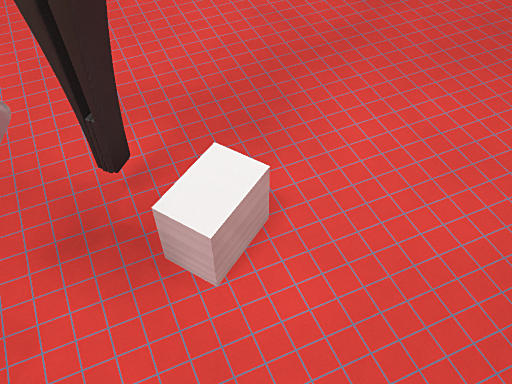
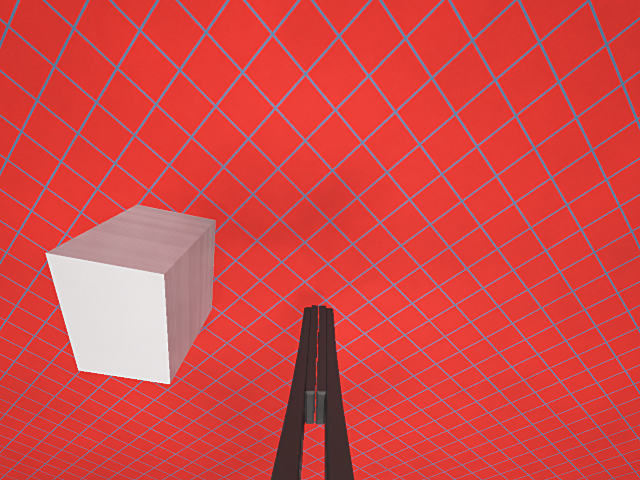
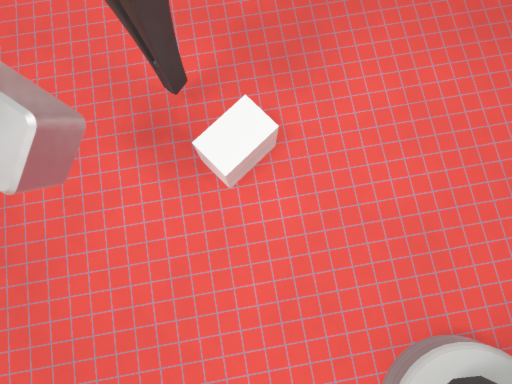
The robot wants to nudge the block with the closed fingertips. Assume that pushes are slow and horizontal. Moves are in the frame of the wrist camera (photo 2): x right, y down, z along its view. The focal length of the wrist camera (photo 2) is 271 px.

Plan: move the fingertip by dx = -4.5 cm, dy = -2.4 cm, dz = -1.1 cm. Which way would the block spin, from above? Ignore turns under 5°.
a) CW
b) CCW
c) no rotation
b

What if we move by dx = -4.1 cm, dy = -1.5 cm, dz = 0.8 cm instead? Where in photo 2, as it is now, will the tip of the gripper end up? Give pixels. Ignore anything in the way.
(209, 271)

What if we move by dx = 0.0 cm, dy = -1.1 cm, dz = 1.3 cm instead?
(318, 281)

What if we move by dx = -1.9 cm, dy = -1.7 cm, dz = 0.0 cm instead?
(264, 269)

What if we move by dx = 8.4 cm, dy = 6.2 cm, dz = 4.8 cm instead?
(480, 409)

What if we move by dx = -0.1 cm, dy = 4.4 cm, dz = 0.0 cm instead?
(315, 446)
